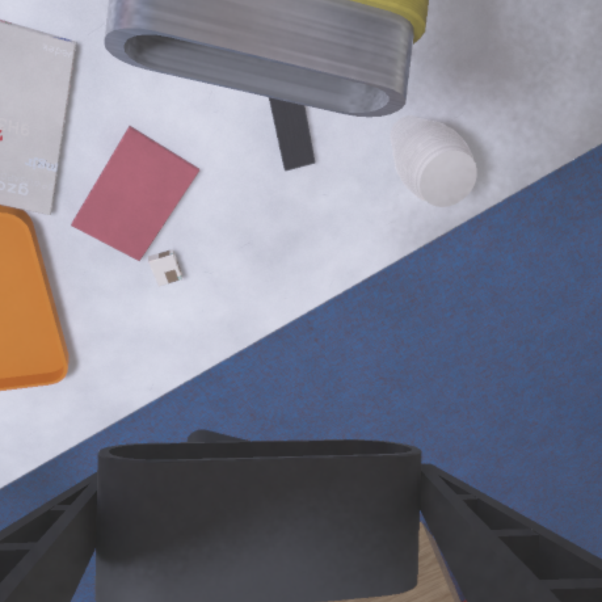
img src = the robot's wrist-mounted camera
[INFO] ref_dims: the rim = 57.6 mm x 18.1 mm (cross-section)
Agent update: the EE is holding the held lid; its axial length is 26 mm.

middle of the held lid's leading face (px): (267, 448)
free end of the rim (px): (261, 77)
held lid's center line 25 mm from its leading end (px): (263, 577)
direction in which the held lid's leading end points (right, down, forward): [0.03, -1.00, -0.03]
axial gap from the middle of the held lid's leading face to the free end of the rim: 69.6 mm
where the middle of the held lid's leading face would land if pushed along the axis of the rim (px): (308, 86)
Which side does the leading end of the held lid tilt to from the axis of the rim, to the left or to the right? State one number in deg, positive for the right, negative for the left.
-5
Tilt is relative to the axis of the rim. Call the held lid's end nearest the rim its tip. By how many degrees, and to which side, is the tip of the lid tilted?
5° to the left
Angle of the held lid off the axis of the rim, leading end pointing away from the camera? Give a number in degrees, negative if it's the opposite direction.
0
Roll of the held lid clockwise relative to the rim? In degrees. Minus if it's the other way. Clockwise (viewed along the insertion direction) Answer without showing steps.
2
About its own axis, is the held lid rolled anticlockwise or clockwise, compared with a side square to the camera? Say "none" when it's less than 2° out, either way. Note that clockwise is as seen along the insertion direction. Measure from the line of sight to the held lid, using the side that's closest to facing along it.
clockwise
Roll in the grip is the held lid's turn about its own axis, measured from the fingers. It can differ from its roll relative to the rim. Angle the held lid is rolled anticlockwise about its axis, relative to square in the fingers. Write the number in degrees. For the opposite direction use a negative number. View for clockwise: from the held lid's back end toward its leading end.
-17
